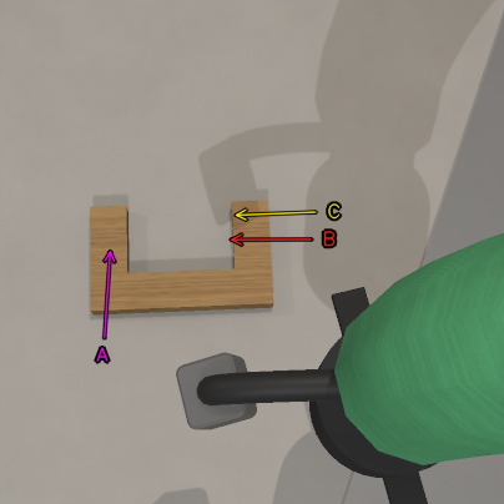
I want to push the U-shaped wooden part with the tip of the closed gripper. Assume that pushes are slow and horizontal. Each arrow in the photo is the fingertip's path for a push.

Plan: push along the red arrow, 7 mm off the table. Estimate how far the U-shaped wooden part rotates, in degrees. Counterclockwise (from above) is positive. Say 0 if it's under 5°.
9

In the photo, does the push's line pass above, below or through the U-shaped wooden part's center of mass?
Above it

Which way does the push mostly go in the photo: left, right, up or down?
left

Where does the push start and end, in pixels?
From (311, 239) to (231, 239)
